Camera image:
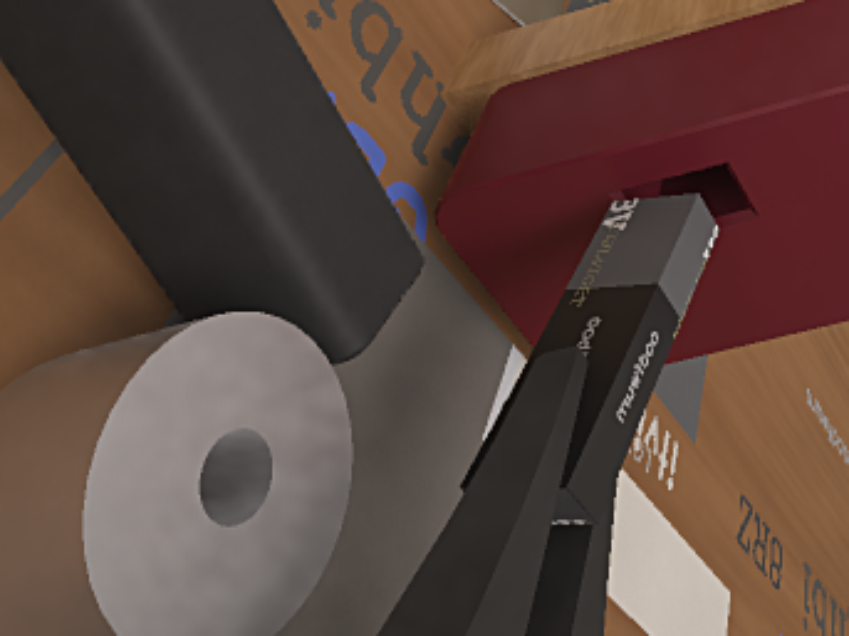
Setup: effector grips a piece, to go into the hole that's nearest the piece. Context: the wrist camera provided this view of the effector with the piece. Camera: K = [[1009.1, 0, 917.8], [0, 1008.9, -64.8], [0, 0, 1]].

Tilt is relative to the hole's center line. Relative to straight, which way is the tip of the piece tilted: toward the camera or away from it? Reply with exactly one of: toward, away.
toward

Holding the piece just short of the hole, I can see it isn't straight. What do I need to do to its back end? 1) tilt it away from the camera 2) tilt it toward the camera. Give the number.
2

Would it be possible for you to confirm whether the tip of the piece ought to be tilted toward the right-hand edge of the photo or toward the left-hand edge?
It ought to be tilted toward the left-hand edge.

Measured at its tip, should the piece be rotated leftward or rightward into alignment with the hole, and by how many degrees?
Leftward, 11°

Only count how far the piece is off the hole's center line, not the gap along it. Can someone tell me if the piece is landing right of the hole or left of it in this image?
It's landing left of it.
